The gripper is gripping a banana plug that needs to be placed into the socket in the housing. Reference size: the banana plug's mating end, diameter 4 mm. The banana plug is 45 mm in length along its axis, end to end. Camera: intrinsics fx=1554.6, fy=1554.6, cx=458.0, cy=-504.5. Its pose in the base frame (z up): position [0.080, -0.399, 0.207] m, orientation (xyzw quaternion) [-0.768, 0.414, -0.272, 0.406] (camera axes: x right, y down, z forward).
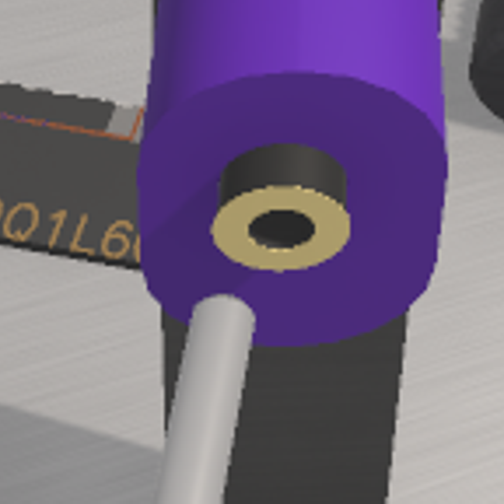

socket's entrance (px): [281, 229]
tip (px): [225, 307]
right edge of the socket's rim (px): [315, 229]
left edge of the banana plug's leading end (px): [204, 305]
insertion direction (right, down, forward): [-0.06, -0.53, 0.85]
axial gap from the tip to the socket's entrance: 5.8 mm
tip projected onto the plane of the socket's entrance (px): [231, 224]
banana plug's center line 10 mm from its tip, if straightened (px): [214, 471]
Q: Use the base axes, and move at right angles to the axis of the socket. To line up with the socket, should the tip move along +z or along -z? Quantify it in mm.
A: 0.6 mm -z
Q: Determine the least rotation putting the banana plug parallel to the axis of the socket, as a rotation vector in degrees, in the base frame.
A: [1, -1, 7]
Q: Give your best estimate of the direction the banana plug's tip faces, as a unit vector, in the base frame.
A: [0.89, 0.45, -0.02]
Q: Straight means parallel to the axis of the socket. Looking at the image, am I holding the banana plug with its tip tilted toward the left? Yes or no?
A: No
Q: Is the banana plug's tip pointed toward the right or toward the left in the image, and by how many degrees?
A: Toward the right, 7°
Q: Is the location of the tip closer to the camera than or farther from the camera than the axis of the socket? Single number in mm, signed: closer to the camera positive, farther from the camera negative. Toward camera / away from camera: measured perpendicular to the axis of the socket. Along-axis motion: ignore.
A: 0.6
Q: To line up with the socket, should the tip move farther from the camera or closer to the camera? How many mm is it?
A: 0.6 mm farther
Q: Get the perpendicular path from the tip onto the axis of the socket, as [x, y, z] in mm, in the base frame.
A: [1.9, -2.8, -0.6]
